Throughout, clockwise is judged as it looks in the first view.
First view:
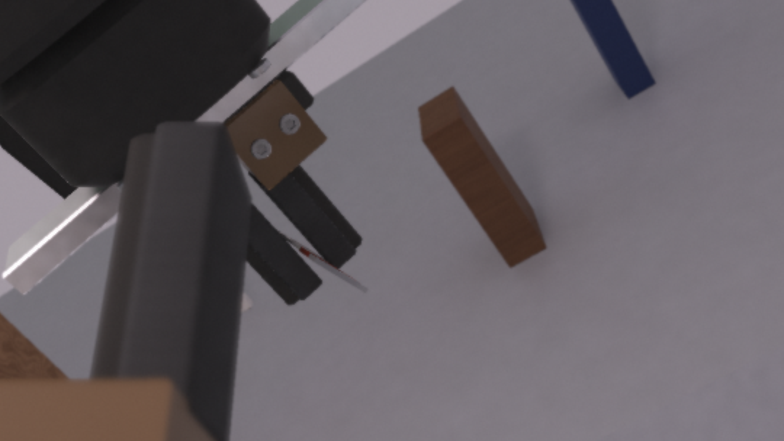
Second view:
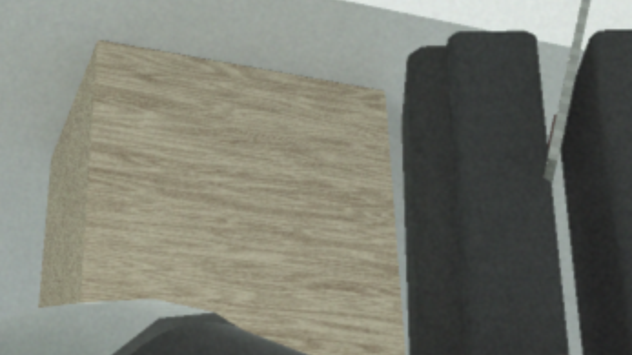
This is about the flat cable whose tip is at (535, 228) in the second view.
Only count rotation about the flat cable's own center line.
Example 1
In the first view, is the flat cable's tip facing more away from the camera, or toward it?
Toward

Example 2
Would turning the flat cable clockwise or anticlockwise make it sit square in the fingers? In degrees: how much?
Clockwise, 15°
